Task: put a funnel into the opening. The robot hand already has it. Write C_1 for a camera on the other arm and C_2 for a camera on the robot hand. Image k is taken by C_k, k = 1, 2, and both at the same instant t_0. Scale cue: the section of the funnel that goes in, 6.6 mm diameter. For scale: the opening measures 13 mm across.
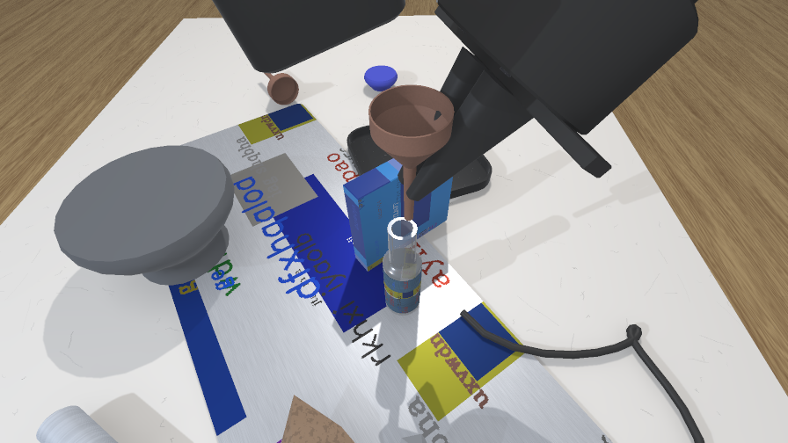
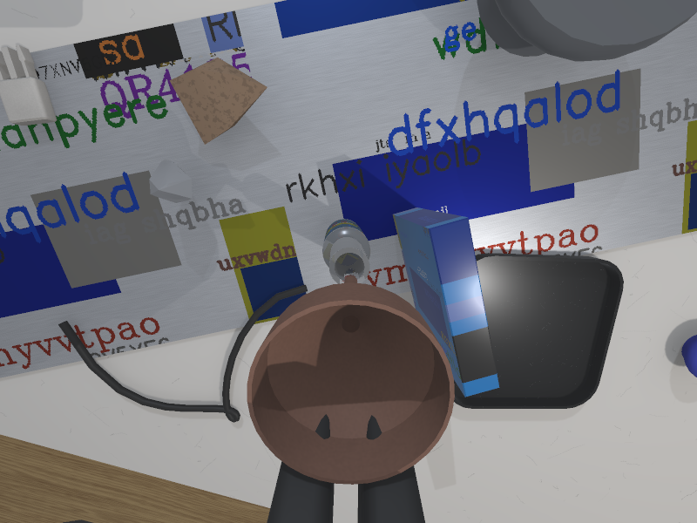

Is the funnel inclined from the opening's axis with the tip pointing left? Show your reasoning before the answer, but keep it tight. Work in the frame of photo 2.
Tip at (350, 281)
50 mm back along its center line: (350, 336)
If it were straight, that would be at (360, 339)
The difference has a component of 8.9 px left
At about 3.99 px/mm, that's 8.9 / 3.99 = 2.2 mm
Its tail end leans asin(2.2 / 50) = 3° that way, so its tip points right
Final answer: no
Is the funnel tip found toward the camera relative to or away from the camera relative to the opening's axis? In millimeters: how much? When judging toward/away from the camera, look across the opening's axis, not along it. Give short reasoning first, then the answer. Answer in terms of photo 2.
Photo 2: tip at (350, 281), opening at (349, 267)
Photo 1: tip at (408, 217), opening at (402, 228)
Let g be the gap along the axis, d the offset away from photo 2's camera, and s the offset to the right in photo 2
s ≈ -0.5 mm
In photo 2 it looks 5.9 mm out along the axis: 0.25 g + 0.97 d + 0.01 s = 5.9
In photo 1 it looks 6.3 mm out along the axis: 0.63 g + 0.42 d + 0.66 s = 6.3
Solving: g = 7.8 mm, d = 4.1 mm
Final answer: away, 4.1 mm
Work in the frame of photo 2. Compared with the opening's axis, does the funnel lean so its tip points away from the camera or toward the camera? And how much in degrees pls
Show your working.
Tip at (350, 281)
50 mm back along its center line: (350, 336)
If it were straight, that would be at (360, 339)
The difference has a component of 4.7 px toward the camera
At about 3.65 px/mm, that's 4.7 / 3.65 = 1.3 mm
Its tail end leans asin(1.3 / 50) = 1° that way, so its tip points away from the camera
Final answer: away, 1°
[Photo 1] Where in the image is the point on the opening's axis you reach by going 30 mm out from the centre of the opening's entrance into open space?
(402, 192)
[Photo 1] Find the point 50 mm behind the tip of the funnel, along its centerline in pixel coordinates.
(410, 152)
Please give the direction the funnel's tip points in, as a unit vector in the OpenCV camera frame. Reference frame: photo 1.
[0.01, 0.59, 0.80]
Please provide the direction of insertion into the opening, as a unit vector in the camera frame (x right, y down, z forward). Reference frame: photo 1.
[0.02, 0.63, 0.77]
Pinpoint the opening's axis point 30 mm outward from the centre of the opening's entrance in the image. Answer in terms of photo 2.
(353, 289)
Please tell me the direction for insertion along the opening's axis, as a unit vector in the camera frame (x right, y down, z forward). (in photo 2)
[-0.05, -0.23, 0.97]
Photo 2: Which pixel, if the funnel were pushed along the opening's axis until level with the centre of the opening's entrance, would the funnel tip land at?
(349, 276)
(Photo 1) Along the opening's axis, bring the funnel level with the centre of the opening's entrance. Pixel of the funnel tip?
(408, 225)
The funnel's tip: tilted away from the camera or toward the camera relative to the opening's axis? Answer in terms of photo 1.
away
